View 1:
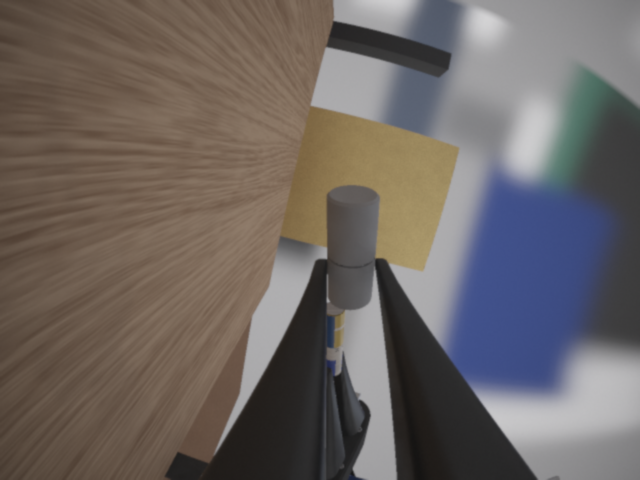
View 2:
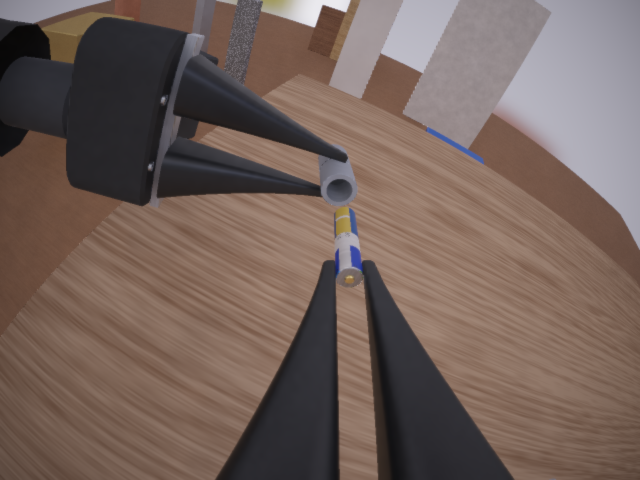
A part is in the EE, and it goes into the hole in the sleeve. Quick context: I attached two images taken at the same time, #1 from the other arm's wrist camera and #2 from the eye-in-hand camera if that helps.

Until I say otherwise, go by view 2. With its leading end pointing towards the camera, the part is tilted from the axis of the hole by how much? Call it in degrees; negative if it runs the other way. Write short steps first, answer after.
If it were straight, the part would be seen about 32° from end-on
It's seen about 32° from end-on
Its tail end leans 32 - 32 = 0°
So: 0
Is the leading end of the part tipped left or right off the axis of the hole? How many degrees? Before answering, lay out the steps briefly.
Leading end at [344, 215]
30 mm back along its center line: [347, 254]
If it were straight, that would be at [351, 254]
The difference has a component of 4.0 px left
At about 2.46 px/mm, that's 4.0 / 2.46 = 1.6 mm
Its tail end leans asin(1.6 / 30) = 3° that way, so its leading end points right
So: 3 degrees right
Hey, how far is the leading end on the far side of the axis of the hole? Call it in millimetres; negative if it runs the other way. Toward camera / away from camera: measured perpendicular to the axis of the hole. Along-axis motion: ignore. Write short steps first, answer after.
View 2: leading end at [344, 215], hole at [339, 190]
View 1: leading end at [333, 308], hole at [349, 295]
Let g be the gap along the axis, d the offset away from view 2's camera, and s the offset to the right in view 2
s ≈ 0.2 mm
In view 2 it looks 12.5 mm out along the axis: 0.47 g + 0.89 d = 12.5
In view 1 it looks 5.9 mm out along the axis: 0.76 g - 0.33 d - 0.56 s = 5.9
Solving: g = 11.4 mm, d = 8.0 mm
So: 8.0
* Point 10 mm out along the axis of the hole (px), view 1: [348, 312]
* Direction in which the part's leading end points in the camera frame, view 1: [0.00, -0.88, -0.47]
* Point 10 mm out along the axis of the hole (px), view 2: [341, 200]
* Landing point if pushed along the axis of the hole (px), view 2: [342, 204]
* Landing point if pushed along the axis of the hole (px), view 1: [333, 288]
